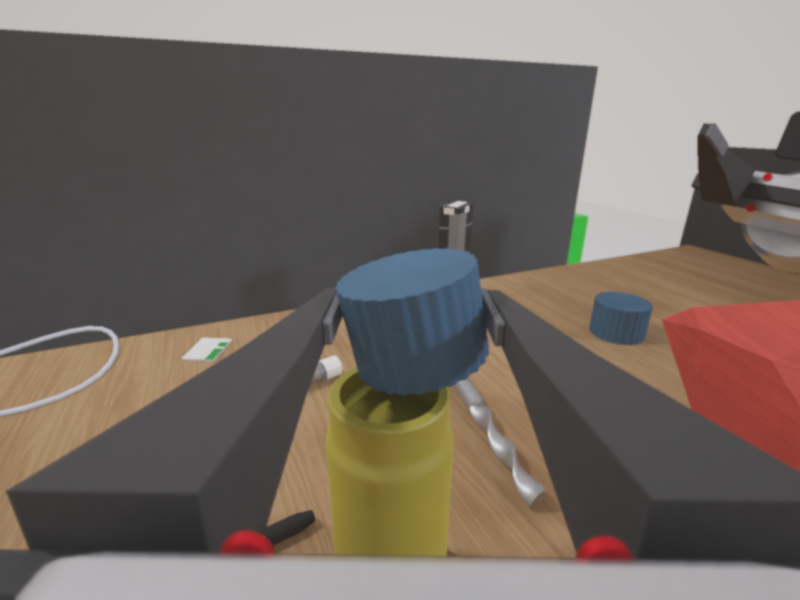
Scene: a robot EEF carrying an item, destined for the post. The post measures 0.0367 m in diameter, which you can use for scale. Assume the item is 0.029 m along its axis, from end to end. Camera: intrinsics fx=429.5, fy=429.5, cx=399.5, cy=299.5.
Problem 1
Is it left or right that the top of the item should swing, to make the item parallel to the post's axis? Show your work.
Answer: Lower end at [422, 355]
20 mm back along its center line: [410, 299]
If it were straight, that would be at [424, 298]
The difference has a component of 13.1 px left
At about 3.29 px/mm, that's 13.1 / 3.29 = 4.0 mm
Its top leans asin(4.0 / 20) = 12° that way, so its lower end points right
Final answer: right
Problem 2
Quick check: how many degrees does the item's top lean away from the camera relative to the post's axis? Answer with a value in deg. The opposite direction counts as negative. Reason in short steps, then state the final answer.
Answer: If it were straight, the item would be seen about 60° from end-on
It's seen about 61° from end-on
Its top leans 61 - 60 = 1° away from the camera, so its lower end points toward the camera
Final answer: 1
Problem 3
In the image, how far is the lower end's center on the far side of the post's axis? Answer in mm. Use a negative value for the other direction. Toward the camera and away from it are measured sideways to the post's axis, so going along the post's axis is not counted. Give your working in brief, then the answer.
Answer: Lower end at [422, 355], post at [389, 391]
Gap along the axis ≈ 5.6 mm
Pushed straight on, it lands at [422, 370]
Its miss has a component of 20.8 px away from the camera
Scale that way ≈ 1.79 px/mm
Offset = 20.8 / 1.79 = 11.6 mm
Final answer: 11.6
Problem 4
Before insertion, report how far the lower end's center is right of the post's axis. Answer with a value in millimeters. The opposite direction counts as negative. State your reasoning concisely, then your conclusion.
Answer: Lower end at [422, 355], post at [389, 391]
Gap along the axis ≈ 5.6 mm
Pushed straight on, it lands at [422, 370]
Its miss has a component of 32.8 px right
Scale that way ≈ 3.18 px/mm
Offset = 32.8 / 3.18 = 10.3 mm
Final answer: 10.3
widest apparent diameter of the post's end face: 117 px
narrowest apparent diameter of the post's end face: 69 px
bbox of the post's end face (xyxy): [330, 361, 447, 429]
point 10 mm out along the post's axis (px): [388, 362]
